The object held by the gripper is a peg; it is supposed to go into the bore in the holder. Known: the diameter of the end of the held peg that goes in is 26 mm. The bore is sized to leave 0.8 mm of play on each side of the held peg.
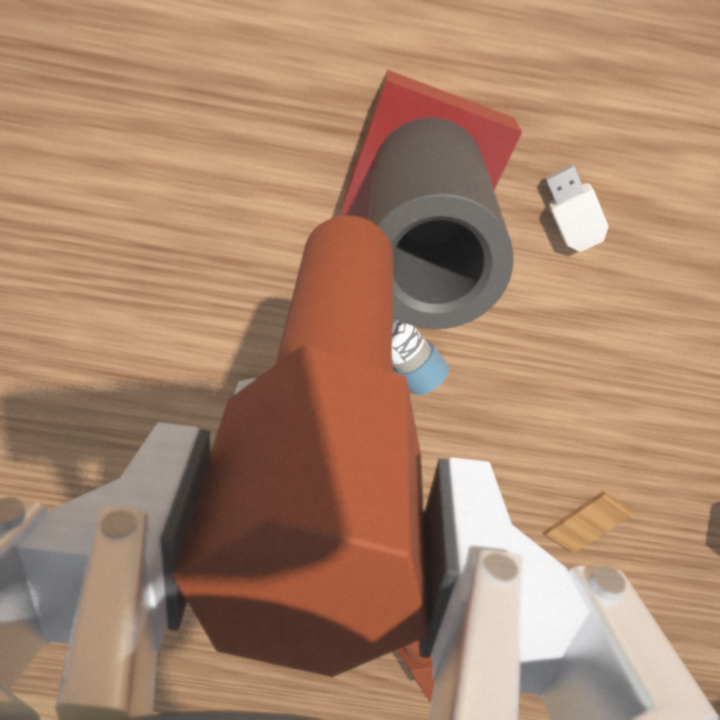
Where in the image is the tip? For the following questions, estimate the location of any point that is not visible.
(348, 254)

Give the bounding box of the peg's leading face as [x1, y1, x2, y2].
[311, 219, 386, 287]

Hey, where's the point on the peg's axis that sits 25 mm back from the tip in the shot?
(343, 298)

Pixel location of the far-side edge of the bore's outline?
(435, 307)

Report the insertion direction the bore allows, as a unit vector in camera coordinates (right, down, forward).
[0.05, -0.56, 0.82]

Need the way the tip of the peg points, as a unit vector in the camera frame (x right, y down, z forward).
[0.04, -0.59, 0.81]

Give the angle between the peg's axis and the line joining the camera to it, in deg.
27°

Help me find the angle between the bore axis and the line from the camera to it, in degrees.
27°

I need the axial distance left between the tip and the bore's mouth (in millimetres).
0.4 mm

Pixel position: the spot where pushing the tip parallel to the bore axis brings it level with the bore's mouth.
(348, 253)

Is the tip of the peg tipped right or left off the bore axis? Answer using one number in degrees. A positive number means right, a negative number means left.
0

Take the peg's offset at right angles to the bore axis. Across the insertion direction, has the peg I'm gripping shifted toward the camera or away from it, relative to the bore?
It has shifted toward the camera.

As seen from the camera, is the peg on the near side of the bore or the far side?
near

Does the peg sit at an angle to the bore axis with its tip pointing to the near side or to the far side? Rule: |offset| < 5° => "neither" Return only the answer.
neither
